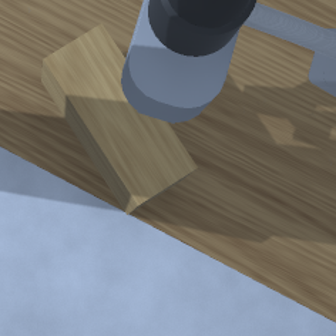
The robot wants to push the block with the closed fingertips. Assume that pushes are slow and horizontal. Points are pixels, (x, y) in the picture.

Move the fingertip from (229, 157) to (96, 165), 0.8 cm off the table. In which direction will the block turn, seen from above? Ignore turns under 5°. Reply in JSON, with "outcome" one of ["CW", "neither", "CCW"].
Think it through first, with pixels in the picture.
In the picture, it goes mostly left.
The center of mass is at (114, 122). Projected to the push's height, it's at (111, 128).
The push's line passes below the center of mass.
Pushing left, below the center of mass, turns it clockwise.
Answer: {"outcome": "CW"}
